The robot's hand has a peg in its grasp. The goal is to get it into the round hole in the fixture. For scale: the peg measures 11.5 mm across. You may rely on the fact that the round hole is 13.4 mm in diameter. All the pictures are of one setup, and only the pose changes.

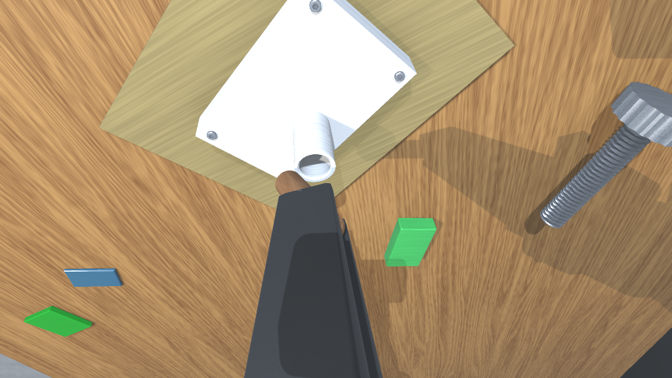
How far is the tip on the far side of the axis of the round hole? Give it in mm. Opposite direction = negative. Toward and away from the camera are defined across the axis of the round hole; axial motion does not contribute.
3.6

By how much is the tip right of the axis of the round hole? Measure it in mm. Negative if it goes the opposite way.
-11.6
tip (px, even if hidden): (288, 182)
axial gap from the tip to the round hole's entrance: 4.8 mm

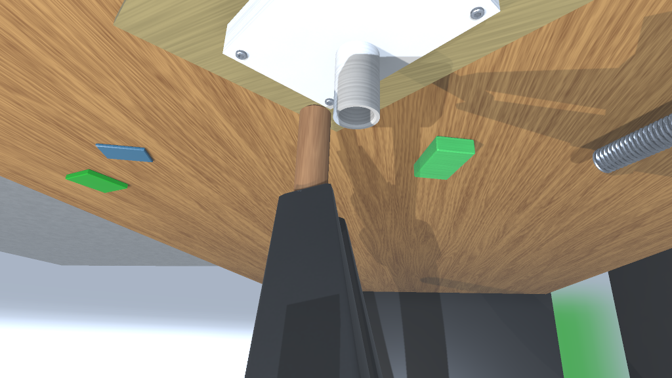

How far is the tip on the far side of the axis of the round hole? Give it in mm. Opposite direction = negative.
-3.3

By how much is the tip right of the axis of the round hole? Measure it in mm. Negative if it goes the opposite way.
-15.2
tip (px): (315, 111)
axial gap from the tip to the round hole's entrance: 0.2 mm

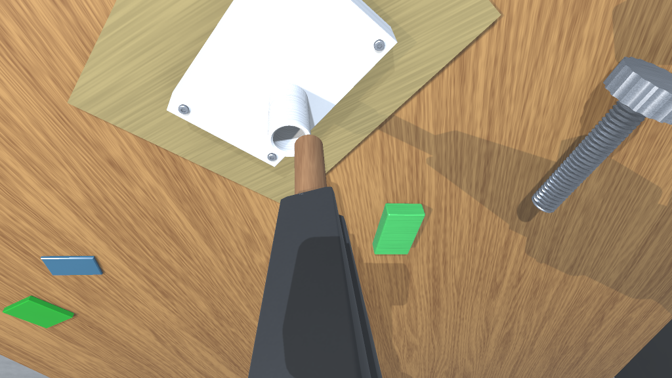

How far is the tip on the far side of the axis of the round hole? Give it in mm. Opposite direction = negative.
0.9

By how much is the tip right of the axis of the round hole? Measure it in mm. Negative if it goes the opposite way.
7.5
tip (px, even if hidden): (308, 144)
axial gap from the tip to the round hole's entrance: 2.0 mm

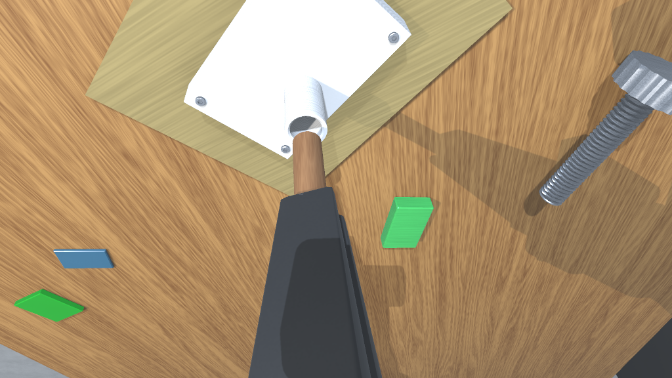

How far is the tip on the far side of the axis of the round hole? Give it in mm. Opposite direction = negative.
0.0

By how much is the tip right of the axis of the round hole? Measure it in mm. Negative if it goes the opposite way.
0.0
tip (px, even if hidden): (306, 141)
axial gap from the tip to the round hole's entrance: 6.6 mm

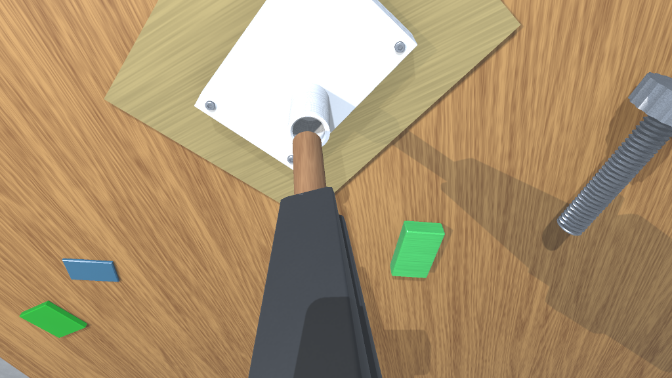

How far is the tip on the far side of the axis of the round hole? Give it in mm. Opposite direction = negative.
0.2

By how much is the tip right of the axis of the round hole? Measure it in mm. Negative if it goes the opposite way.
-0.5
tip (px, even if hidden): (306, 141)
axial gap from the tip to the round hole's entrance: 6.2 mm

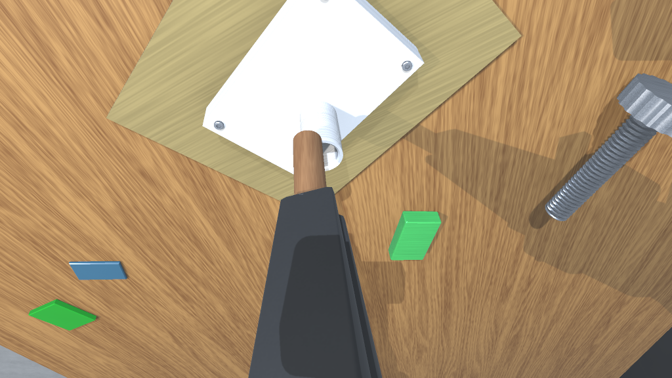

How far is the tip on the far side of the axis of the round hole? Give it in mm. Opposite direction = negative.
-12.0

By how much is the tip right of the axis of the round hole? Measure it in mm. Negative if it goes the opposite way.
-5.7
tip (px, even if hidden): (307, 139)
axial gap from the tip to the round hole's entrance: 2.8 mm

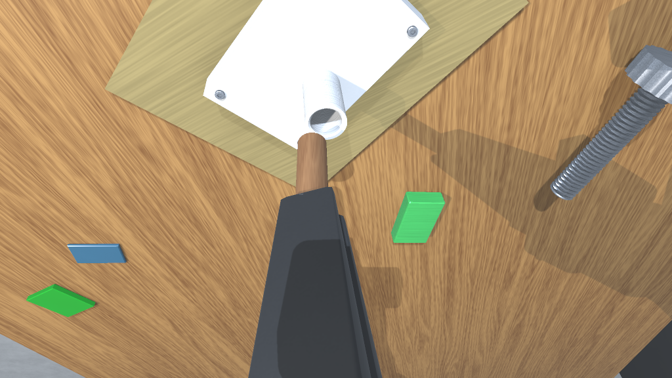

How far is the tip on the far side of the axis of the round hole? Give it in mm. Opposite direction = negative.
1.4

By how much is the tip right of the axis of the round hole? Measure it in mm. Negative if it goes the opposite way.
-6.6
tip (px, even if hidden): (312, 142)
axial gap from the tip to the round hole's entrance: 9.6 mm

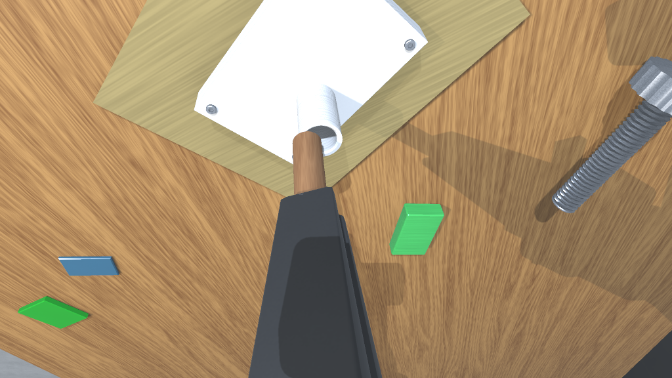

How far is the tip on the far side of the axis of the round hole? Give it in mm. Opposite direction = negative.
-0.4

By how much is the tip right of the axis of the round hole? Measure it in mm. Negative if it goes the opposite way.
-5.5
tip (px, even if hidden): (306, 141)
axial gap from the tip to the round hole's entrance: 0.1 mm
